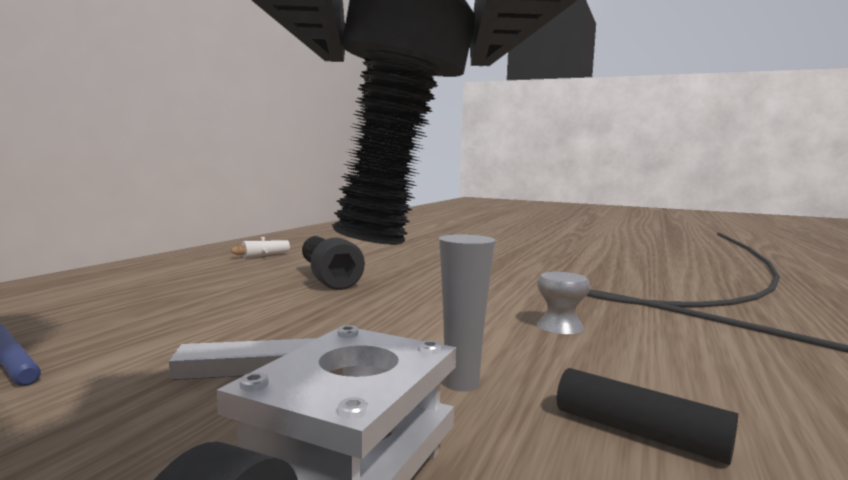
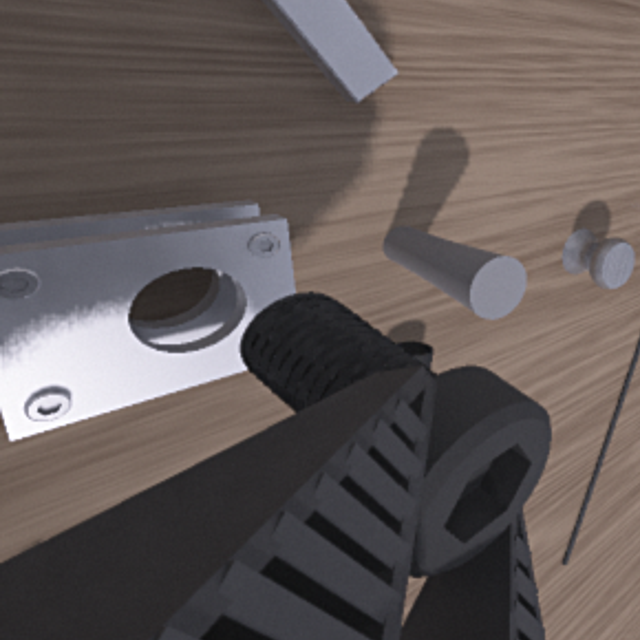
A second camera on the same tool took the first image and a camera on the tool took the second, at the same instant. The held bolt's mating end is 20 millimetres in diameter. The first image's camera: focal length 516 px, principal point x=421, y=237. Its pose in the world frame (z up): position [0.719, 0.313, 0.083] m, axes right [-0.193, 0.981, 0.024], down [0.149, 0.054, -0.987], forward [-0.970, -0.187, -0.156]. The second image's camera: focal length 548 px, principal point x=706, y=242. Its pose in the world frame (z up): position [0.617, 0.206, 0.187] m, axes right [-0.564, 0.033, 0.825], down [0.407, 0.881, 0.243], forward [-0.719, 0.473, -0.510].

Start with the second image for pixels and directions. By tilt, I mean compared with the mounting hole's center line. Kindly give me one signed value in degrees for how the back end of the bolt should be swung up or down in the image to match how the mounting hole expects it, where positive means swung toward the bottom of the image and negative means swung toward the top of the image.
-10°

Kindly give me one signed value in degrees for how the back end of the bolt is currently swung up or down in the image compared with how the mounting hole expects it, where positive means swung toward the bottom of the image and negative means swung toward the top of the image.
+10°

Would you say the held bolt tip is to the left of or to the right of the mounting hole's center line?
right

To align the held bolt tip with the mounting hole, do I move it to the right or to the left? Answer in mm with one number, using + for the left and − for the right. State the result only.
8.8

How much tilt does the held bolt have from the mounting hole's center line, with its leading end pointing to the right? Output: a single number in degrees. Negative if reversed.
-3

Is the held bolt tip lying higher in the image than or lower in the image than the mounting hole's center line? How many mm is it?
higher, 0.9 mm

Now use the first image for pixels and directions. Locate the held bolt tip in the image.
x=368, y=235

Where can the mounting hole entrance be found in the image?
x=359, y=359

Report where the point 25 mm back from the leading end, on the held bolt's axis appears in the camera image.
x=387, y=140

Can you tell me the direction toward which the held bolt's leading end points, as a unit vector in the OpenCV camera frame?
[-0.21, 0.97, 0.15]

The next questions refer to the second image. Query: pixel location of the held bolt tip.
x=293, y=332

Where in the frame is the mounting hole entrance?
x=191, y=310

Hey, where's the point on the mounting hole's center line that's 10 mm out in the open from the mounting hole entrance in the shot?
x=207, y=324

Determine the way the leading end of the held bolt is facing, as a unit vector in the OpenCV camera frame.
[-0.84, -0.38, 0.39]

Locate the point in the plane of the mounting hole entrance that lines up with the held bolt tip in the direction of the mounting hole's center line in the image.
x=236, y=290

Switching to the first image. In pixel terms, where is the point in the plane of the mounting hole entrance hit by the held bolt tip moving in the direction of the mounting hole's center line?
x=367, y=347
